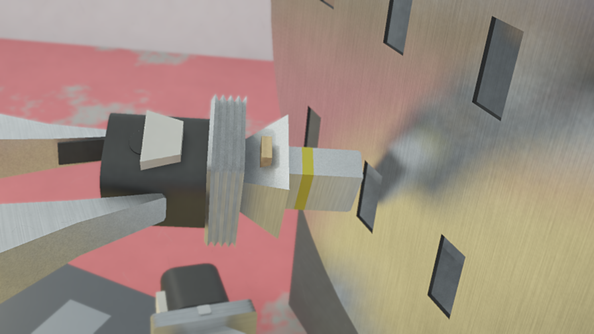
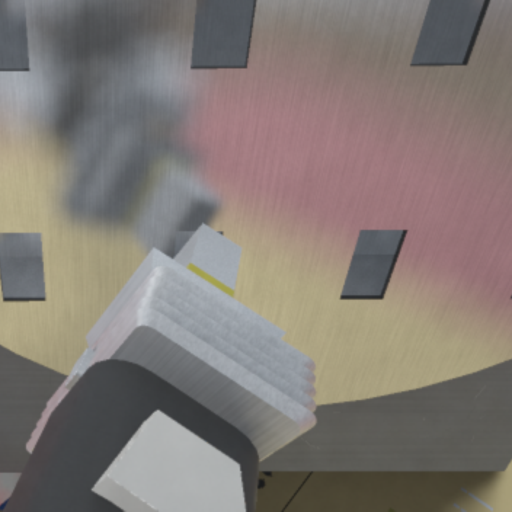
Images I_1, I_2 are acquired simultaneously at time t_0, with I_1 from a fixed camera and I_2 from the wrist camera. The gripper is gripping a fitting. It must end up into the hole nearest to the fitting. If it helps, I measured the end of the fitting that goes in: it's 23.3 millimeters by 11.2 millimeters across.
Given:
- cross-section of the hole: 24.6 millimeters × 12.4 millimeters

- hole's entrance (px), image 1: (368, 197)
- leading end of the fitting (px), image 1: (355, 182)
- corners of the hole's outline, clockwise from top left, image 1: (364, 159), (382, 176), (372, 234), (356, 216)
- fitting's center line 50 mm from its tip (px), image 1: (215, 174)
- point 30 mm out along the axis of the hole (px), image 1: (293, 210)
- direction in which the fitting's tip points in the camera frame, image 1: [0.99, 0.06, 0.12]
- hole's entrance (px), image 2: (195, 267)
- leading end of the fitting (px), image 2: (197, 262)
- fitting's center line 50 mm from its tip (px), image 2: (148, 430)
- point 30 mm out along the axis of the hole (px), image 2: (219, 356)
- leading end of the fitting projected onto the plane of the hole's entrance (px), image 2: (193, 248)
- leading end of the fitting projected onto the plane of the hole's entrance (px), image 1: (369, 179)

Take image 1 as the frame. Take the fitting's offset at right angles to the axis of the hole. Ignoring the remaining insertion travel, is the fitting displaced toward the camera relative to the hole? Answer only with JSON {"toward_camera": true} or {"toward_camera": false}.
{"toward_camera": true}

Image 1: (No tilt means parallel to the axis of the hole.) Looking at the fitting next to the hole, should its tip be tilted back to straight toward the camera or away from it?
Its tip should be tilted back away from the camera.

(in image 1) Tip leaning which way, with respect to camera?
Toward the camera.

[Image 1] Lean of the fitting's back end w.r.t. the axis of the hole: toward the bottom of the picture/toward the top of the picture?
up

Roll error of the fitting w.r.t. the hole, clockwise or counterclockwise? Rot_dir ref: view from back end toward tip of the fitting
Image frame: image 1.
clockwise

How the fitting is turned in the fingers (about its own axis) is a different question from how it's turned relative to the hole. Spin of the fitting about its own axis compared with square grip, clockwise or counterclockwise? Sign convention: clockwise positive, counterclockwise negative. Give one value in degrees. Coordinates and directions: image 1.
+27
